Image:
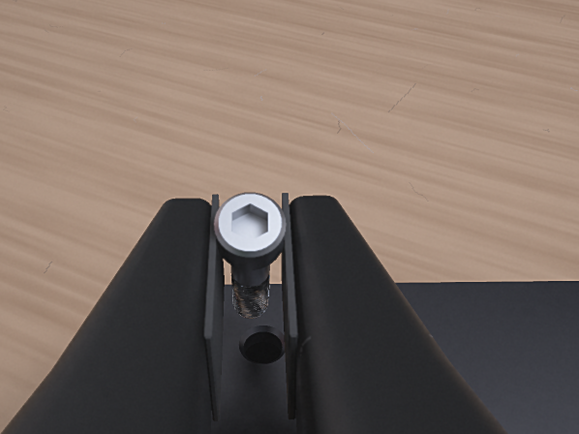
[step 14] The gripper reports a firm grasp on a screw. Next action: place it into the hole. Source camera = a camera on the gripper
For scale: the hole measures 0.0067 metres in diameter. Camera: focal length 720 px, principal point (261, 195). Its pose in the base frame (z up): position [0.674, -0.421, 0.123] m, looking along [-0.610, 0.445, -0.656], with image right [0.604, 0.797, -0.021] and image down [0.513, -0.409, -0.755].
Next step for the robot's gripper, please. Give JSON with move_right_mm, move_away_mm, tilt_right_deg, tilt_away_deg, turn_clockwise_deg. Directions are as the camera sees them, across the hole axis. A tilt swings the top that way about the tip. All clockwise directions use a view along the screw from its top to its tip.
{"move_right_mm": 1.8, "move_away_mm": -2.9, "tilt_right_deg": -1, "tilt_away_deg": 22, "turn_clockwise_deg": 0}

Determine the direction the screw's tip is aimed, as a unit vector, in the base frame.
[-0.31, 0.20, -0.93]

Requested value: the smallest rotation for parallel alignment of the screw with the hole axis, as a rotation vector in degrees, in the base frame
[-12, -18, 0]

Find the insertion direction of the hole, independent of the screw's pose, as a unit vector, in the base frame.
[0.00, 0.00, -1.00]

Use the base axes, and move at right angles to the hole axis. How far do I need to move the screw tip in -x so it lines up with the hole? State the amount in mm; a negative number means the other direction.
-3.4

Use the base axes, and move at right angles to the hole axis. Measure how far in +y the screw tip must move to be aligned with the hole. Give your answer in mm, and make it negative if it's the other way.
-0.2

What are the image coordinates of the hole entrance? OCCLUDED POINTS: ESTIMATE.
(262, 344)

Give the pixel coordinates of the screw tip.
(250, 302)

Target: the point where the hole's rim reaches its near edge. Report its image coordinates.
(263, 360)

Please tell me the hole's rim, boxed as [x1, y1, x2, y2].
[243, 329, 282, 360]

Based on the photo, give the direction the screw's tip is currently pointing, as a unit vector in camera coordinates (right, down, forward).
[-0.01, 0.46, 0.89]

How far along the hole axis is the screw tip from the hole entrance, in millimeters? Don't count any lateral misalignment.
7.6 mm

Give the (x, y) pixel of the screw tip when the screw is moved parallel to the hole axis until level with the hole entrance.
(252, 331)
